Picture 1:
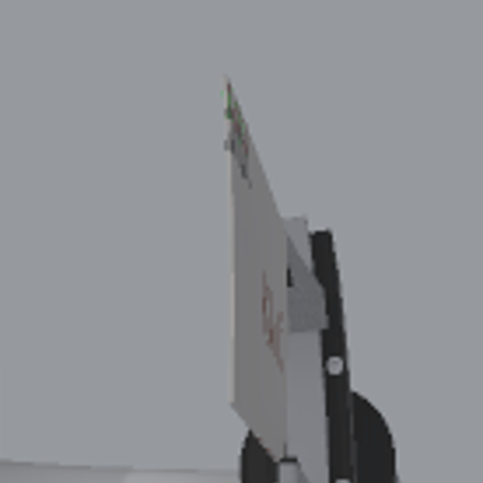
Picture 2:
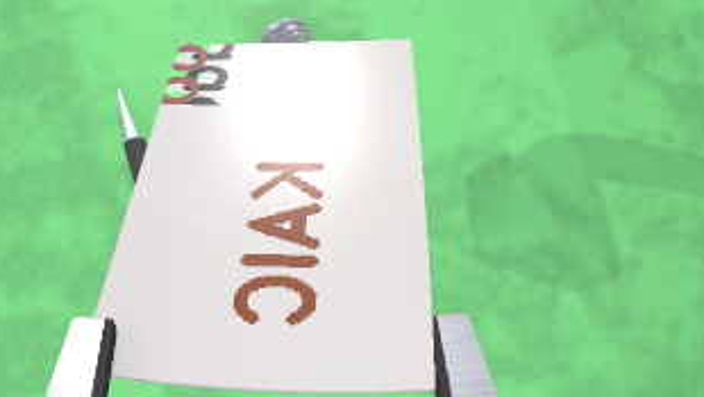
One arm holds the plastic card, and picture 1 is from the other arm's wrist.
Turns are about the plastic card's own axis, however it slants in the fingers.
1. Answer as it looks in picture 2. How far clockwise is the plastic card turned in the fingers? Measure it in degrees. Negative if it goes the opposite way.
-5
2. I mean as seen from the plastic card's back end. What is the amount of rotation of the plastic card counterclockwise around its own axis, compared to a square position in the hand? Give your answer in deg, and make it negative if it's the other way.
5
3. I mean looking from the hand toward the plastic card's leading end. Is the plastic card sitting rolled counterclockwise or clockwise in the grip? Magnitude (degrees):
Counterclockwise, 5°
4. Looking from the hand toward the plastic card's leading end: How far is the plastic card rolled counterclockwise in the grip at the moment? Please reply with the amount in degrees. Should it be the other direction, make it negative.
5
